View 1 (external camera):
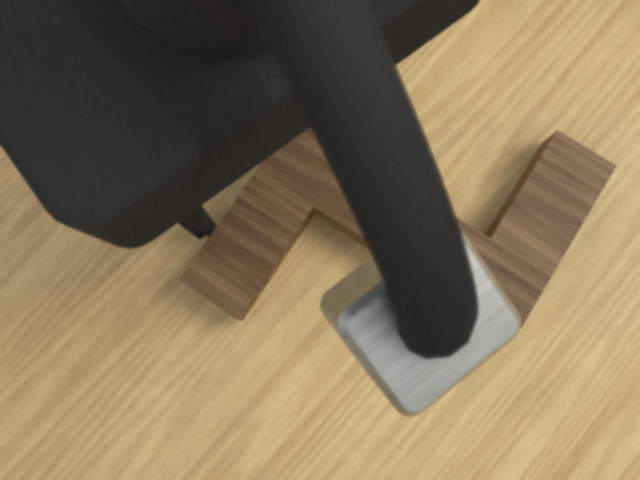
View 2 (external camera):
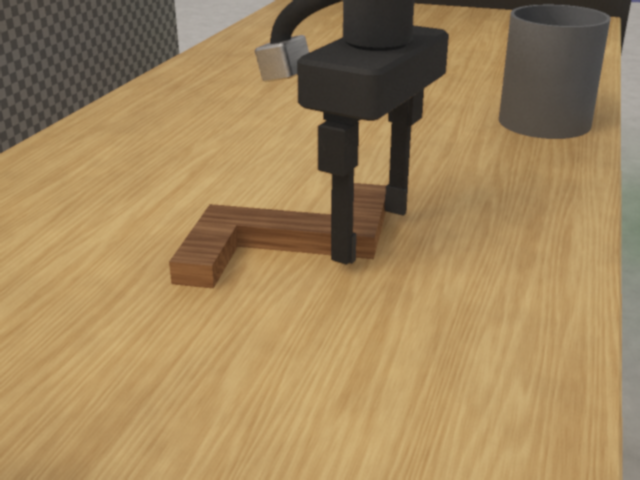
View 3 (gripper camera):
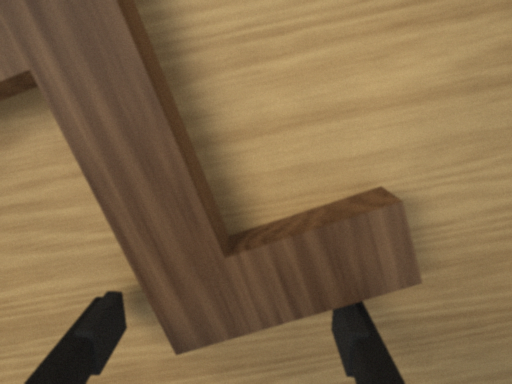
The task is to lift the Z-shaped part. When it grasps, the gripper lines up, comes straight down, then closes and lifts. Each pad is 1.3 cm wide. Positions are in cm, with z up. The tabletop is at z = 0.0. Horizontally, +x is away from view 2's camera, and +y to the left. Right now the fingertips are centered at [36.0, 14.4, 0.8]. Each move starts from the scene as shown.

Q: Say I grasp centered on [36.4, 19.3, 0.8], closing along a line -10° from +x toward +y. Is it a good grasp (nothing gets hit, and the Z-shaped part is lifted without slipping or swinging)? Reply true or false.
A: true

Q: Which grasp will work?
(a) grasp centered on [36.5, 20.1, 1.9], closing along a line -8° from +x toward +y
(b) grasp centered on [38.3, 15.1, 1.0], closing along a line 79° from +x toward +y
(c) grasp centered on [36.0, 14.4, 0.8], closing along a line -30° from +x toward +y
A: (b)

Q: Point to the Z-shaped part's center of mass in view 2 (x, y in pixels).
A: [288, 230]

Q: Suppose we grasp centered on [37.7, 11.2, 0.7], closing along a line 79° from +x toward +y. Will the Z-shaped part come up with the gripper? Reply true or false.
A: false

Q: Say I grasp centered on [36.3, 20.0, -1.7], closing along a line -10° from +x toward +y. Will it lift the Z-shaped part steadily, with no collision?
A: No

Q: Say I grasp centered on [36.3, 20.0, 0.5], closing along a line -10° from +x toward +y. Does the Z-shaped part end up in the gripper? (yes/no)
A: yes

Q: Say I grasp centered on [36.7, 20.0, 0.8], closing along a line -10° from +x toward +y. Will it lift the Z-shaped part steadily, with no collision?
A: Yes

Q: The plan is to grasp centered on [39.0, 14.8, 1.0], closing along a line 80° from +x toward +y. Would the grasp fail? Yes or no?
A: No

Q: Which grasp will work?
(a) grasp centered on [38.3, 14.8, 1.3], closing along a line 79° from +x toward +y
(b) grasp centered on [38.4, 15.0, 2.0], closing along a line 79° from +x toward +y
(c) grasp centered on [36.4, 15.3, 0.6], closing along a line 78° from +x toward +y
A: (a)
